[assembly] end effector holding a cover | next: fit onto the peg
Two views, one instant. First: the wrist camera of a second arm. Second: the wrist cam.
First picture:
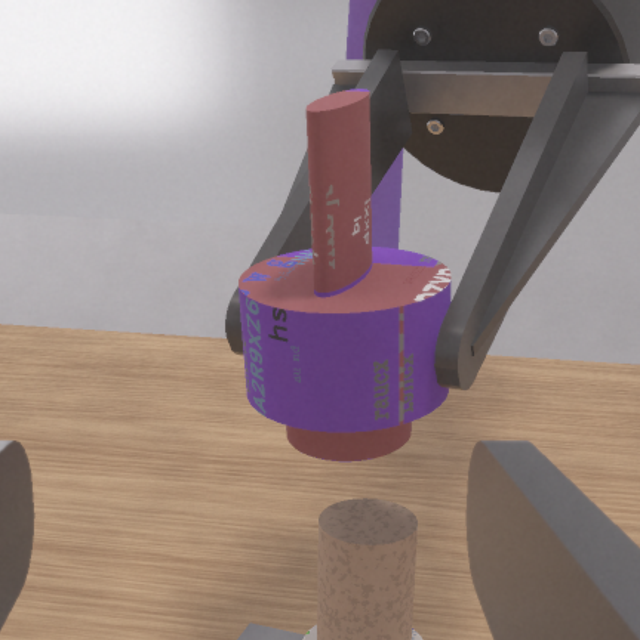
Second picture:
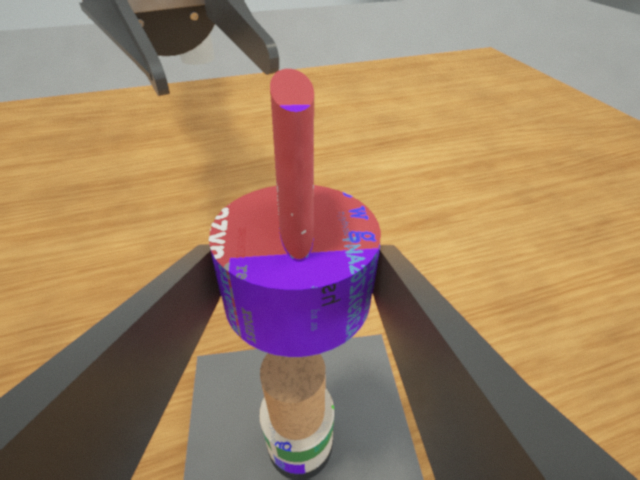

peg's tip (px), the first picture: [368, 520]
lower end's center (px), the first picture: [348, 432]
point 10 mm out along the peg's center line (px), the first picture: [369, 482]
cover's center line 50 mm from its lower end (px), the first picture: [342, 211]
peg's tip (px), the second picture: [292, 370]
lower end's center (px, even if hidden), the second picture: [298, 317]
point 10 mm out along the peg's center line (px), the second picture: [291, 355]
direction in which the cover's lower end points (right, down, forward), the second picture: [-0.02, 0.77, 0.63]
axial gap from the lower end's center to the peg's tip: 24 mm
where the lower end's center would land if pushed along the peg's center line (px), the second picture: [301, 355]
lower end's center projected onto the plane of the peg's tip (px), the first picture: [346, 528]

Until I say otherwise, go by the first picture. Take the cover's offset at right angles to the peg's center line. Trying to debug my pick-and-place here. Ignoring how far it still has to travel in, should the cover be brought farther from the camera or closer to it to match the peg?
Farther

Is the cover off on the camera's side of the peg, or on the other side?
the camera's side

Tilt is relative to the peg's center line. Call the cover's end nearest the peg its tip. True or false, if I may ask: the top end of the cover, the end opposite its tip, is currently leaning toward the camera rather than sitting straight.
True

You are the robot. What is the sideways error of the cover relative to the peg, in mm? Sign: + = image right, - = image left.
-5 mm

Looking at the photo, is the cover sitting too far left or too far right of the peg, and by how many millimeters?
Too far left, 5 mm

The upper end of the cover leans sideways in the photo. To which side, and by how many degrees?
Left, 3°

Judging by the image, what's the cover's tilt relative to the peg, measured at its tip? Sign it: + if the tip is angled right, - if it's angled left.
3°
